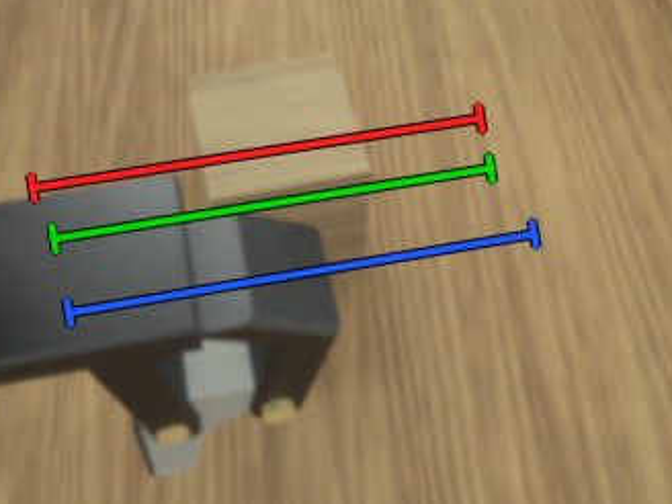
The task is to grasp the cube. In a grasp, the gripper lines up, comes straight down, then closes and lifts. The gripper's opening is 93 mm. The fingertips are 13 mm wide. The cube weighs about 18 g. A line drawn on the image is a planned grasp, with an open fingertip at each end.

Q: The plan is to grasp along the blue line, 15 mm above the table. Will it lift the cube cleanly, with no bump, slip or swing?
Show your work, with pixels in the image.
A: Open fingertips: (68, 313) and (534, 234)
Way in: clear.
Between the pads: nothing. They close 3 mm to the side of it.
Answer: No.
